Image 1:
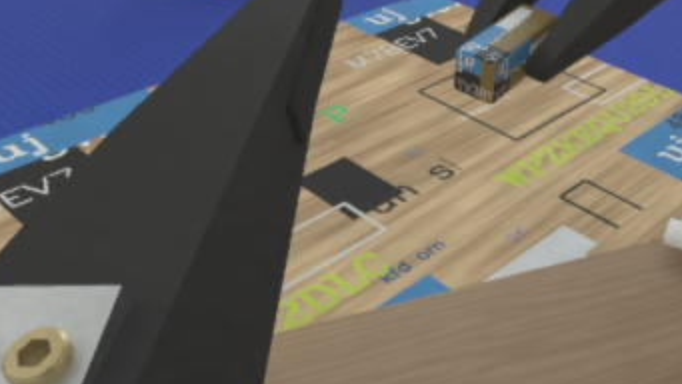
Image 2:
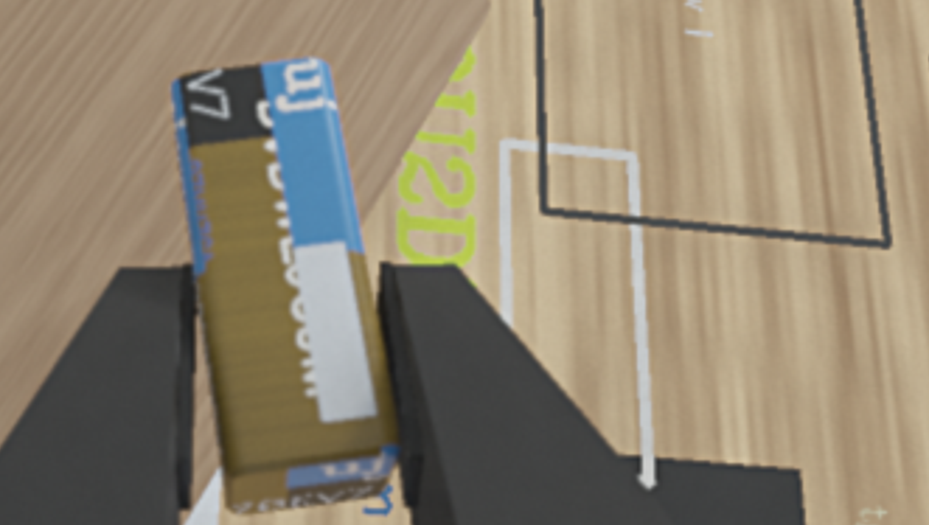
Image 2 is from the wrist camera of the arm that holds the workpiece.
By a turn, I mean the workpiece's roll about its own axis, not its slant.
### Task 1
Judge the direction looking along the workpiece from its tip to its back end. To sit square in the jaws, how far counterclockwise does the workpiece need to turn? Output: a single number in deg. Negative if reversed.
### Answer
0
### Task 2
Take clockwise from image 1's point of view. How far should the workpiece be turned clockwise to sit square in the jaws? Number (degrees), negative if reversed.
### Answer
0
